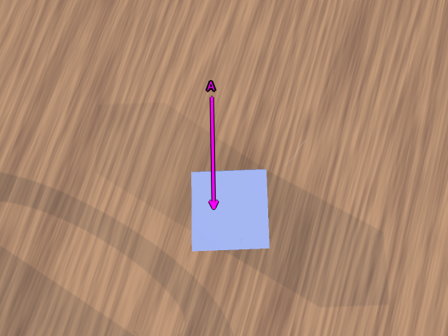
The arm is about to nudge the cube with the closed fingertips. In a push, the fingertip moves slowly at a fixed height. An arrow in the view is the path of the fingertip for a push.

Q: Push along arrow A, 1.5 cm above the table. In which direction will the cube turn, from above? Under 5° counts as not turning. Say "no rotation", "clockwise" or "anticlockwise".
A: anticlockwise
